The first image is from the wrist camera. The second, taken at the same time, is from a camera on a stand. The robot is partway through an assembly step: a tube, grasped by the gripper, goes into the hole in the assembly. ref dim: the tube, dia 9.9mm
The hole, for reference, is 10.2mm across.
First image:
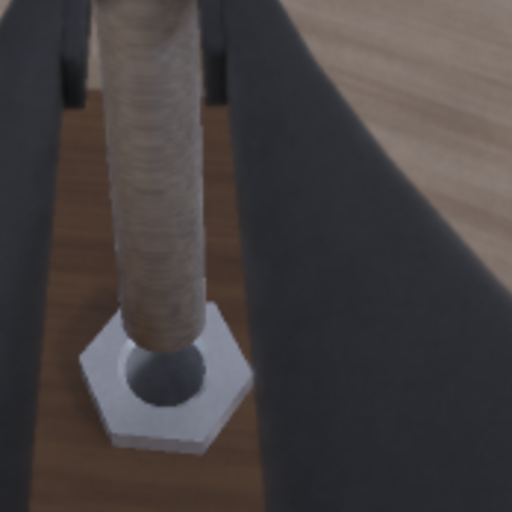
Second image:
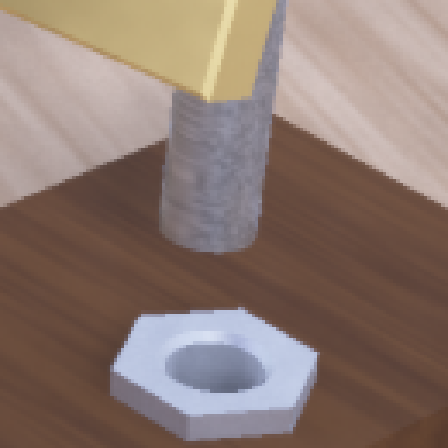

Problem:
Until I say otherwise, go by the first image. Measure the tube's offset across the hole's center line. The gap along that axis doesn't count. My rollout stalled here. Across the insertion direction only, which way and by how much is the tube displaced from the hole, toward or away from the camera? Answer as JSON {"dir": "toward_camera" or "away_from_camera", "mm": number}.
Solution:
{"dir": "toward_camera", "mm": 4.0}
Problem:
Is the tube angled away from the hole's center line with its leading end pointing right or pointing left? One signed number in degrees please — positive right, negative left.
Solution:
+0.7
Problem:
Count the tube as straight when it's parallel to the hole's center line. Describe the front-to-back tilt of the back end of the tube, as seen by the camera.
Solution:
Leaning away from the camera
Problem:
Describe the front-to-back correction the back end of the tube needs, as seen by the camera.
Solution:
Leaning toward the camera
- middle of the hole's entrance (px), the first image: [165, 365]
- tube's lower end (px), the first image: [163, 316]
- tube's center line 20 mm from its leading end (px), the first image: [157, 201]
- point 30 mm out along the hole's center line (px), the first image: [159, 220]
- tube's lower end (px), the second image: [207, 229]
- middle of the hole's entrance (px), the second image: [215, 361]
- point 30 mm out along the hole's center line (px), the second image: [241, 101]
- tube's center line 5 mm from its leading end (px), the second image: [212, 184]
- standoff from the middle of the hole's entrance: 17.2 mm
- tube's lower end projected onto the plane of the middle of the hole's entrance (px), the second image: [193, 376]
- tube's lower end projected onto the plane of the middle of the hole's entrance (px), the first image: [166, 395]
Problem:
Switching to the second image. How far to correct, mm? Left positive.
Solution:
-2.2 mm
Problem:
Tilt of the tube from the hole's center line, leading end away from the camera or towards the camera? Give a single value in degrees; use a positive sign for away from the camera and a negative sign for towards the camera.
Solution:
-3.5
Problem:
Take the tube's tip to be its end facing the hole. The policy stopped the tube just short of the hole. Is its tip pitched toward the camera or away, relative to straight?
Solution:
Its tip is pitched toward the camera.
